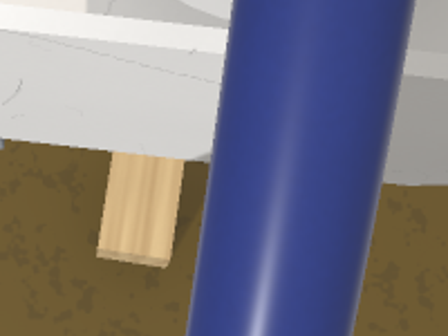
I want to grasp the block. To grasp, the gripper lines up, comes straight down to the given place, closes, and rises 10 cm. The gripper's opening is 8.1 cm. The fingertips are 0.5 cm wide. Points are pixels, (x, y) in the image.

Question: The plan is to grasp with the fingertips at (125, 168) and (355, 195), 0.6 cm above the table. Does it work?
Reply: No.
